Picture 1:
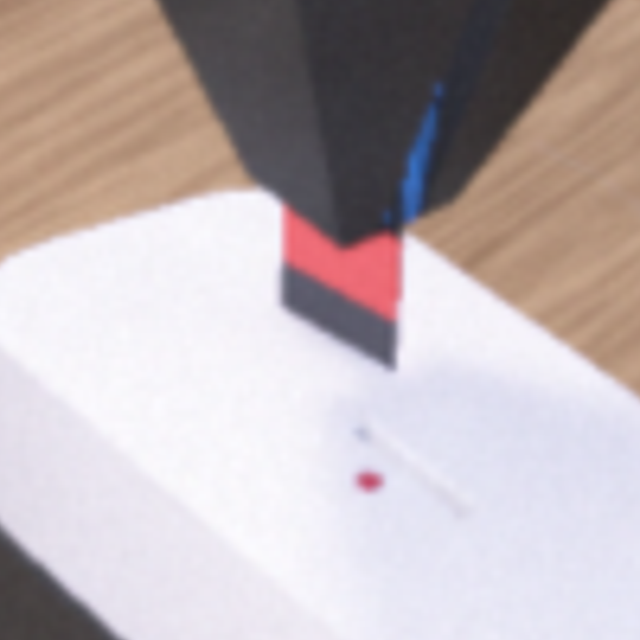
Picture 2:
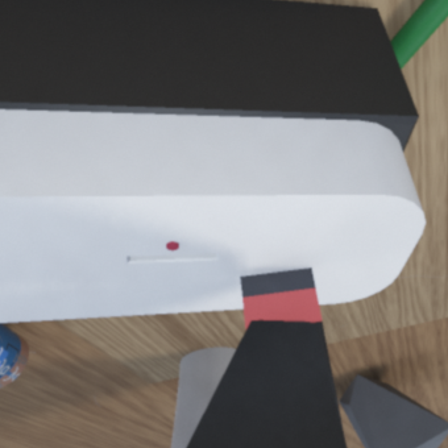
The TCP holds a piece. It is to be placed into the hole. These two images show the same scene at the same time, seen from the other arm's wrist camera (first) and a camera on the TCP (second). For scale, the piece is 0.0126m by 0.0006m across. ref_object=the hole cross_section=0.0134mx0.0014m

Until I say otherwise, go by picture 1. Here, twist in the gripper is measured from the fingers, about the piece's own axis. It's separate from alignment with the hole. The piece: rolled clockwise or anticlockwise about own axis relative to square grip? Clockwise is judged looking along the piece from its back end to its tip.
clockwise
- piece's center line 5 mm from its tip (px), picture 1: (340,274)
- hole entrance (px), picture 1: (414,467)
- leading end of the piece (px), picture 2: (276,272)
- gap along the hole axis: 0 mm
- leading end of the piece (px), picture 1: (336,337)
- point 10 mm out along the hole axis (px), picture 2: (173,315)
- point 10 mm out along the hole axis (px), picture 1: (419,340)
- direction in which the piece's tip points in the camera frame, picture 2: [-0.18, -0.83, 0.53]
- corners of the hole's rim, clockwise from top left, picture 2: (128,257), (217,254), (216,259), (129,262)
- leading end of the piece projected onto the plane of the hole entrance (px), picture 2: (276,270)
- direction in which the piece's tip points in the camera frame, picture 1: [-0.06, 0.83, 0.55]

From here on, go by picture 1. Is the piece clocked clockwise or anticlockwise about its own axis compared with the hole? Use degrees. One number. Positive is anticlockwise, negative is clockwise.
6

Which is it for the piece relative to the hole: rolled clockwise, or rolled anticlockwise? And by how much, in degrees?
anticlockwise, 6 degrees

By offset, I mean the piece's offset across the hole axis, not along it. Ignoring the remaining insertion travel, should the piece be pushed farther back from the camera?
No.

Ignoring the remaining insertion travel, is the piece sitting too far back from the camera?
Yes.
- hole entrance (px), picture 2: (173,258)
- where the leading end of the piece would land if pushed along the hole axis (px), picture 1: (336,342)
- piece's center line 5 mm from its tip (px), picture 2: (280,298)

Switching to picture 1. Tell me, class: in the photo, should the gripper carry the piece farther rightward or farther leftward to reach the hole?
It should carry it farther rightward.

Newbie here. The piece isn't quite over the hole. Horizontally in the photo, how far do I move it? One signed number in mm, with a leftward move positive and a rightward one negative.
-6 mm

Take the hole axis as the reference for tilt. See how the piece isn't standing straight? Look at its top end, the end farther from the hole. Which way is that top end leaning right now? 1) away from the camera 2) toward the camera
1

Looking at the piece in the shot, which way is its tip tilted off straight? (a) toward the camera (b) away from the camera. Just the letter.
a

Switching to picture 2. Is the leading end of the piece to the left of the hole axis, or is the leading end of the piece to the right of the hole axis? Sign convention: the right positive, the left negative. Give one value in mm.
17

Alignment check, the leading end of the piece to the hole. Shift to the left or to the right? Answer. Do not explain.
left

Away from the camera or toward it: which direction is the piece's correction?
Toward the camera.

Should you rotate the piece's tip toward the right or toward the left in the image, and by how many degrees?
Toward the right, 2°

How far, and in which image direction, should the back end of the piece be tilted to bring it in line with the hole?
2° to the left
